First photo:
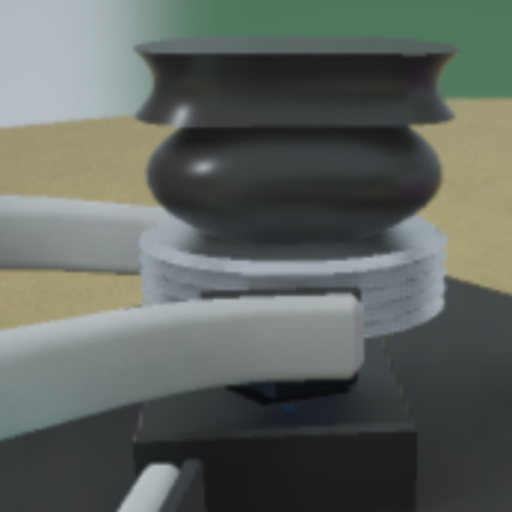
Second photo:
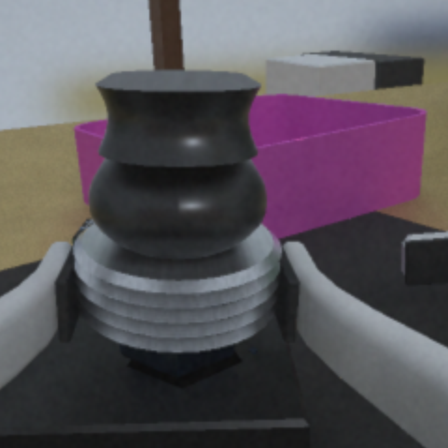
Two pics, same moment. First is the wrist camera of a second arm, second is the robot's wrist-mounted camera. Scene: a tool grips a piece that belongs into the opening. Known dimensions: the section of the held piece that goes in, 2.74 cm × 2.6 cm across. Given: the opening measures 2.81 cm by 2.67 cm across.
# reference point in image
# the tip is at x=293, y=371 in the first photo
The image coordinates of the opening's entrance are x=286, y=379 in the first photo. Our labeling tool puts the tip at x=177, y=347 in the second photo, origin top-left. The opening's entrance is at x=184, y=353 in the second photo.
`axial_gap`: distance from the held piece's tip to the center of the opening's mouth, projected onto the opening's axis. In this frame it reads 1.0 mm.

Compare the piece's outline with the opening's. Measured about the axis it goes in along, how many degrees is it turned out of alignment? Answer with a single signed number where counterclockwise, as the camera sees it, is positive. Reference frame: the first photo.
+3 degrees
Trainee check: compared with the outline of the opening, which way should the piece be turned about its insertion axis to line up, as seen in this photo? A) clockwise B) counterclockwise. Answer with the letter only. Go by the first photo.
A
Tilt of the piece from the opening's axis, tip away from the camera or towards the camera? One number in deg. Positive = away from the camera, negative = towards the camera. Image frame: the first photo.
4
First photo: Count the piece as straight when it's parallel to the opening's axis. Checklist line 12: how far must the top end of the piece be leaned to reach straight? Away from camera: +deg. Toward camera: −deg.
4°
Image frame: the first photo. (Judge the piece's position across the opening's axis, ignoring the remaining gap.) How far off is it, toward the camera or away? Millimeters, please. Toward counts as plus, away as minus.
-1.9 mm
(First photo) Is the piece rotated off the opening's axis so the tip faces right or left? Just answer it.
Left
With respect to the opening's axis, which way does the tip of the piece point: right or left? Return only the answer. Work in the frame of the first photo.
Left
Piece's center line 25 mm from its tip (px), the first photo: x=293, y=249
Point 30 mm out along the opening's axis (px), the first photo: x=282, y=228
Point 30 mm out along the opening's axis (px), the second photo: x=175, y=239
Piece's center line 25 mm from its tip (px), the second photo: x=177, y=252
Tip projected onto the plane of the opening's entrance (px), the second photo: x=177, y=351
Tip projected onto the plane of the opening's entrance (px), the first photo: x=293, y=375
